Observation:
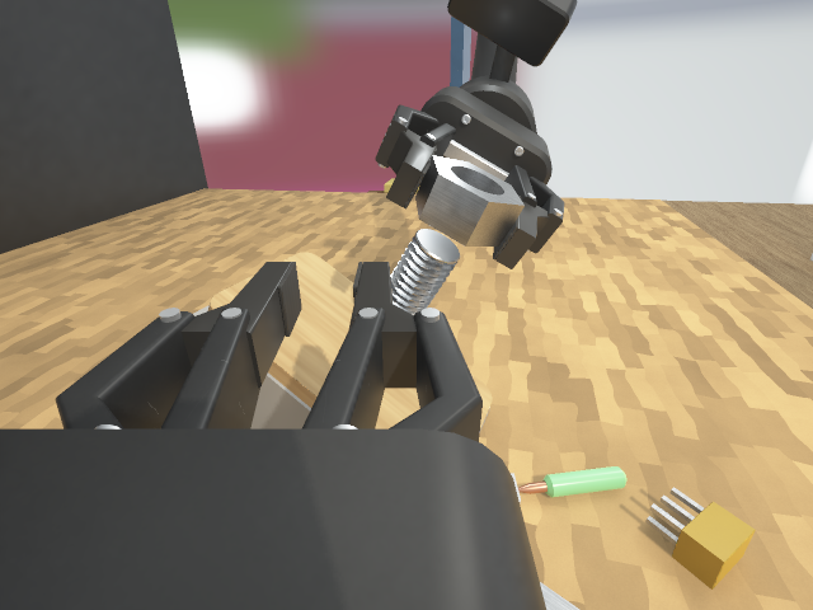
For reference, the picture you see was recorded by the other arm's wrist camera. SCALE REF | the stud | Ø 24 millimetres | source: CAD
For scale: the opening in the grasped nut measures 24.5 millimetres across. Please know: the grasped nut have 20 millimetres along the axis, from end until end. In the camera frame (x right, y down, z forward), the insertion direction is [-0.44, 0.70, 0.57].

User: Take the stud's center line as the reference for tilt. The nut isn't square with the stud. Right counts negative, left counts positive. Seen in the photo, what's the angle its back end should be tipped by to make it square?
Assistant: -6°
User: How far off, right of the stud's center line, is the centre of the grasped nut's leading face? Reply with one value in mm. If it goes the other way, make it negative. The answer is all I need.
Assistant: 1.5
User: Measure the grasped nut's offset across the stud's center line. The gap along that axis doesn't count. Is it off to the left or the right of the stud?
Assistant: right
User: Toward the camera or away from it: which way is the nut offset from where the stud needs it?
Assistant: Away
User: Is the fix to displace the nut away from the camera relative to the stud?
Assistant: No
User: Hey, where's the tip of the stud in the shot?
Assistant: x=438, y=244
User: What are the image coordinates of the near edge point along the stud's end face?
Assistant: x=432, y=253
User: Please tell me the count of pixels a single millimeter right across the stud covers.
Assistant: 2.2
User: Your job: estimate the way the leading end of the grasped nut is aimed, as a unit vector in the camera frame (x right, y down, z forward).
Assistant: [-0.36, 0.77, 0.53]
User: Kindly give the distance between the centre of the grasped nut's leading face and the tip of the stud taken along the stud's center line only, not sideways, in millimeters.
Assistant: 12.0 mm
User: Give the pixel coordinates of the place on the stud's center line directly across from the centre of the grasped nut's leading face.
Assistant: x=452, y=223
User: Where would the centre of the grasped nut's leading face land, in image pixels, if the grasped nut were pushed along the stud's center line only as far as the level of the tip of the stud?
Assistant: x=443, y=242
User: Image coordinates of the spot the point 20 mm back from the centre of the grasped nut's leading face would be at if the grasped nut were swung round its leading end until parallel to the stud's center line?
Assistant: x=481, y=183
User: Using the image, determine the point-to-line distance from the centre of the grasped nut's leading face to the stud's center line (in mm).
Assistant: 4.2 mm
